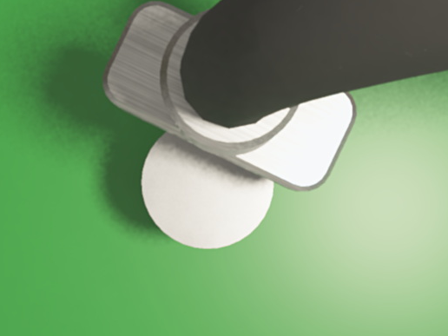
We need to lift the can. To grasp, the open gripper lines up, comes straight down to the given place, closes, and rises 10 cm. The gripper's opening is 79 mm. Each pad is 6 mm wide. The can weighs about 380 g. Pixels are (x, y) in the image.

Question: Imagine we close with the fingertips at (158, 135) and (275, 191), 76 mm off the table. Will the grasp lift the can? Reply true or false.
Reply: true
